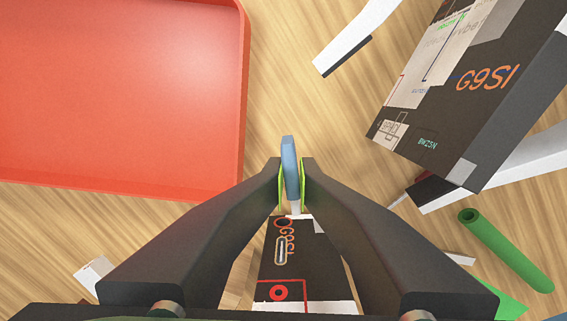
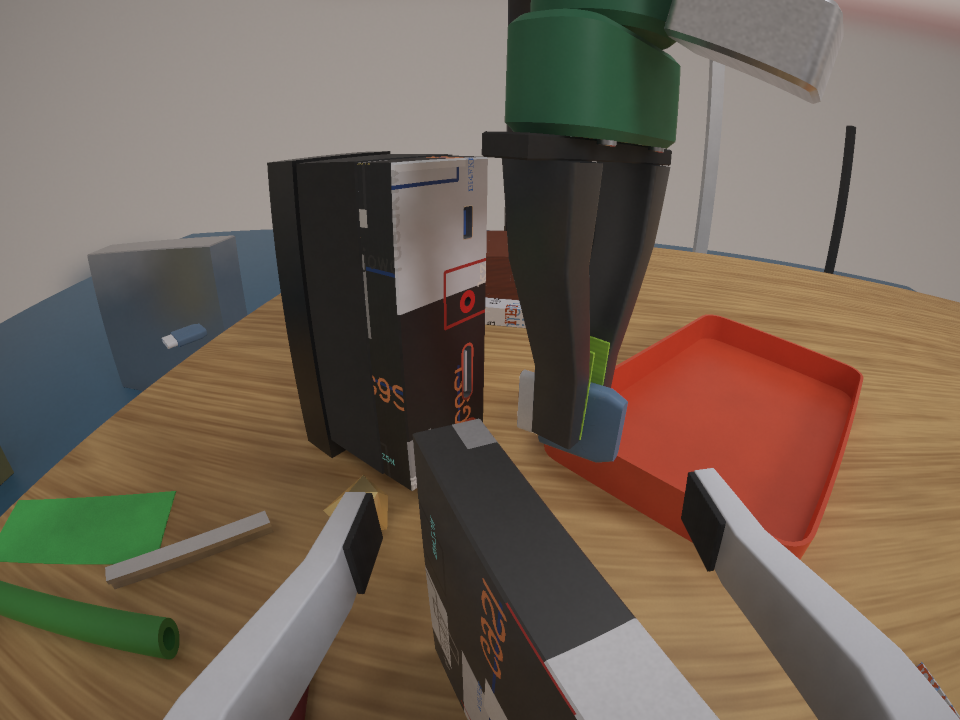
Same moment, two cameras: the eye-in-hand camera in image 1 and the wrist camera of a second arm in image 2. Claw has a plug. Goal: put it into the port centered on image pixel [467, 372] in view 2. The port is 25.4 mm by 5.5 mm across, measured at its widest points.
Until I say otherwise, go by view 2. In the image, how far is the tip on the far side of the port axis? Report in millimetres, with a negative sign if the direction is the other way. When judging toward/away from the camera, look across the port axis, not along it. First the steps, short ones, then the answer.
View 2: tip at (521, 399), port at (467, 372)
View 1: tip at (295, 204), port at (281, 249)
Let g be the gap along the axis, d the offset away from view 2's camera, and s the offset downward in view 2
s ≈ 2.2 mm
In view 2 it looks 22.4 mm out along the axis: 0.83 g + 0.56 d = 22.4
In view 1 it looks 10.7 mm across the axis (right is positive): -0.75 d + 0.66 s = 10.7
Solving: g = 35.3 mm, d = -12.3 mm
Answer: -12.3
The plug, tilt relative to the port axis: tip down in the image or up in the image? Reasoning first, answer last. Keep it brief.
Tip at (521, 399)
30 mm back along its center line: (595, 423)
If it were straight, that would be at (592, 427)
The difference has a component of 4.5 px up in the image
At about 2.87 px/mm, that's 4.5 / 2.87 = 1.6 mm
Its back end leans asin(1.6 / 30) = 3° that way, so its tip points down in the image
Answer: Down
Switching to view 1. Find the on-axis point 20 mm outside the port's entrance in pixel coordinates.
(279, 223)
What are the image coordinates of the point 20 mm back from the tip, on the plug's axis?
(291, 173)
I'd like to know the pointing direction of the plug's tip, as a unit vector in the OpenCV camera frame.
[0.14, 0.95, 0.29]
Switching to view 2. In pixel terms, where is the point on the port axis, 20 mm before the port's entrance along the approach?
(504, 386)
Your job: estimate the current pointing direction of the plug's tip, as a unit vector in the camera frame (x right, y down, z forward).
[-0.83, -0.25, 0.50]
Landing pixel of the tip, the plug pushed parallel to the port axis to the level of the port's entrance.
(450, 370)
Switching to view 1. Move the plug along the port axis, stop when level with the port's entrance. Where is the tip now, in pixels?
(298, 254)
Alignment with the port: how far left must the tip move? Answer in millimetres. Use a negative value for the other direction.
11.0
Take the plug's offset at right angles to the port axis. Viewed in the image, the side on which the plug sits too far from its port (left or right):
Right
